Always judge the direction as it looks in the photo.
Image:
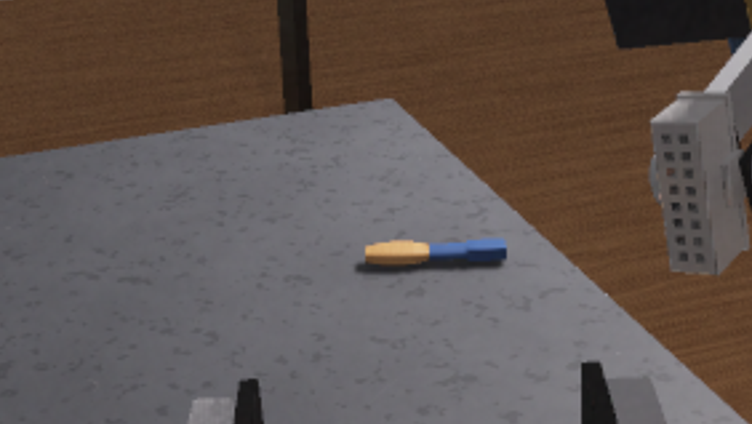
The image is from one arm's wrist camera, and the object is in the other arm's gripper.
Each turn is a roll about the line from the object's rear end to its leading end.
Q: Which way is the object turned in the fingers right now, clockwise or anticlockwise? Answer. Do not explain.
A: Clockwise
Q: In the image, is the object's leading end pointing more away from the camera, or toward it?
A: Toward
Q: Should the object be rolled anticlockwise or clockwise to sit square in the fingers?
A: Anticlockwise
